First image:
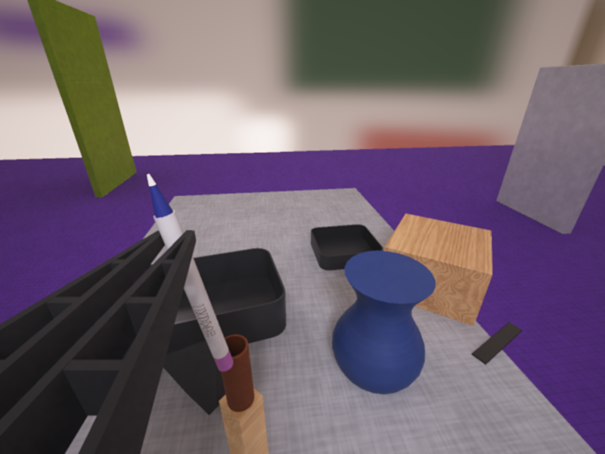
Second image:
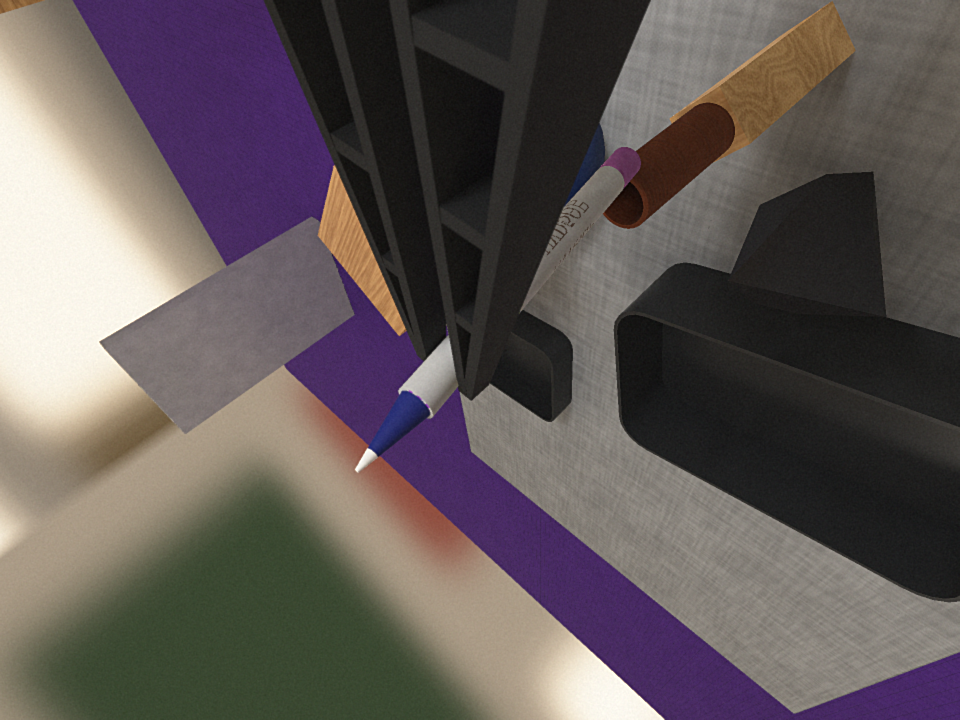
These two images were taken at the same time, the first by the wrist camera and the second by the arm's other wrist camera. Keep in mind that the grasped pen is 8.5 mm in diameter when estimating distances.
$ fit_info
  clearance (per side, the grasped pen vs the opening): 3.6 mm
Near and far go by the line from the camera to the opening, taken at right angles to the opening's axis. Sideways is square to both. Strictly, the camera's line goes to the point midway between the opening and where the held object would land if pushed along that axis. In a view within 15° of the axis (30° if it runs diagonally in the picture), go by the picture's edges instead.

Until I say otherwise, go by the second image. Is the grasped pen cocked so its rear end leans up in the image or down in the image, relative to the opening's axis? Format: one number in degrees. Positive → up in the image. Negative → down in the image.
-8
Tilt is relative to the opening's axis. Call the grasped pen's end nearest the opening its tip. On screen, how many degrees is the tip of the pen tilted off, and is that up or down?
8°, up
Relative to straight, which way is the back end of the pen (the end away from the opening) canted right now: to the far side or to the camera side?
Camera side
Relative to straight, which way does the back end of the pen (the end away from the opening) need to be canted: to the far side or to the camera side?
Far side
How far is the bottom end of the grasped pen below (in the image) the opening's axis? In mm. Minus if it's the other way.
-8.2
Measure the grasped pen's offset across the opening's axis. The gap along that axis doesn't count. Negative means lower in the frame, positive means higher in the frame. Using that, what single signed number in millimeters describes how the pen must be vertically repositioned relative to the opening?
-8.2 mm
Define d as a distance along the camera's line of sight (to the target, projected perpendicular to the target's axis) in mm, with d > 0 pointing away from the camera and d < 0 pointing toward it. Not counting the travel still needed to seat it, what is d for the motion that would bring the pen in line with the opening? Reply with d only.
13.5
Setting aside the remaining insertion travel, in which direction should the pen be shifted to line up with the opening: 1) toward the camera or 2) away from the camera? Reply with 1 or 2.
2
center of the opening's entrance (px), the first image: (232, 346)
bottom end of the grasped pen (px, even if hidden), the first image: (226, 366)
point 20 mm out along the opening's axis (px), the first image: (229, 321)
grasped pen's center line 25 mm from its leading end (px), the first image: (213, 333)
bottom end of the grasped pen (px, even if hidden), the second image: (627, 159)
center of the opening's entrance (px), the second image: (620, 201)
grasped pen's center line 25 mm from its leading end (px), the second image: (584, 209)
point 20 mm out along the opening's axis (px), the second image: (579, 234)
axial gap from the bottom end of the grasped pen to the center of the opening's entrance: 2.5 mm
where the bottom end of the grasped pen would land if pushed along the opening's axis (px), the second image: (632, 155)
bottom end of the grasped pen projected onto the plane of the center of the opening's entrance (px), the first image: (226, 368)
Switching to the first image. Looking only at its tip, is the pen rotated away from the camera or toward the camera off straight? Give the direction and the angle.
Toward the camera, 4°
